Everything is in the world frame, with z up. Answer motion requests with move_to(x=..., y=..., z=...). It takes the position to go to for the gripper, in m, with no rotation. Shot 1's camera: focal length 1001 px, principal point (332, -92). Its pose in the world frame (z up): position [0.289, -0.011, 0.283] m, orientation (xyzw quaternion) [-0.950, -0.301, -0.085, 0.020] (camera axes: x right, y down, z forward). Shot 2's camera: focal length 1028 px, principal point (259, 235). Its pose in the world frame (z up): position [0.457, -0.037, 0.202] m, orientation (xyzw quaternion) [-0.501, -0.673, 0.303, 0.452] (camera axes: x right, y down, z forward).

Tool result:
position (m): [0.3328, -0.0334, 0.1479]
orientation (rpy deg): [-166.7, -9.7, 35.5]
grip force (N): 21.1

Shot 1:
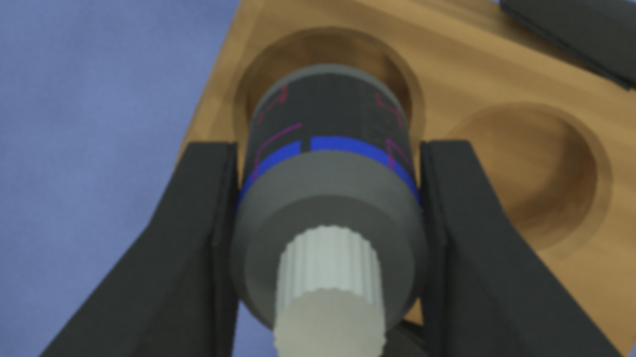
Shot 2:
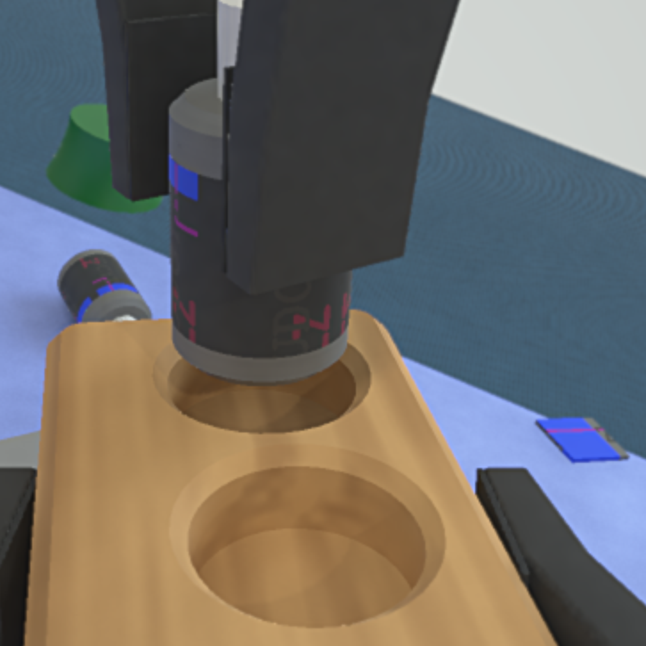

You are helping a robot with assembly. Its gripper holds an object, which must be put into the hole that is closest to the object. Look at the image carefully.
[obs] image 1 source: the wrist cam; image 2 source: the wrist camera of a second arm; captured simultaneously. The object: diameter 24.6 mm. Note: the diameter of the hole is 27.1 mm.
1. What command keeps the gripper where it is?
move_to(x=0.3328, y=-0.0334, z=0.1479)
